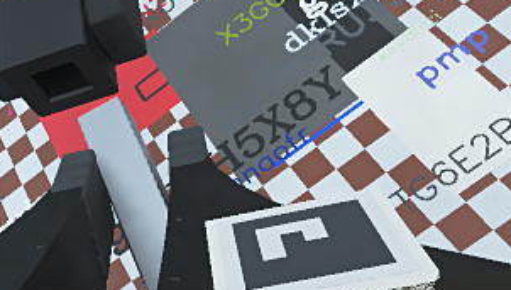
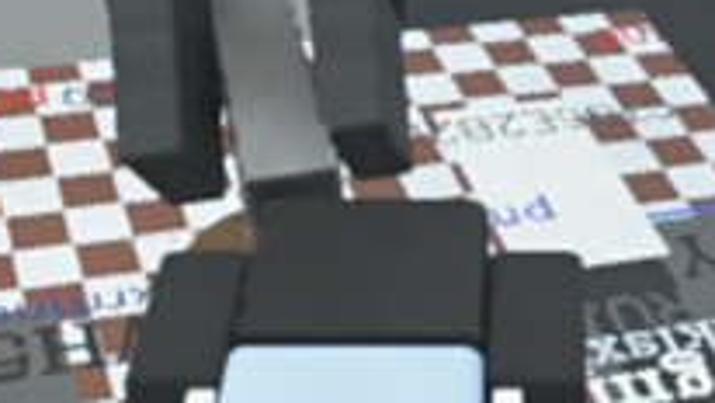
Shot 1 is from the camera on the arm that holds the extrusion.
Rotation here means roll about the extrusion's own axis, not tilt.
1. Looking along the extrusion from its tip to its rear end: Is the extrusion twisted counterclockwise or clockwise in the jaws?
Clockwise
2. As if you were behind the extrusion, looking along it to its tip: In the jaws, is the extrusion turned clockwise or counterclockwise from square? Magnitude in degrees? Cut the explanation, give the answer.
9° counterclockwise
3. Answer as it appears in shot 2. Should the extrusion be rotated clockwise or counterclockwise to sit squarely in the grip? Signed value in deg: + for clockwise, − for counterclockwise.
-9
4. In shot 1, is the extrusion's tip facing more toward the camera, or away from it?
Away
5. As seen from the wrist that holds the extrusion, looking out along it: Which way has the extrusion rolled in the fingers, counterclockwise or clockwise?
Counterclockwise
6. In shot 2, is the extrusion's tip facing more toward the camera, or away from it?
Toward
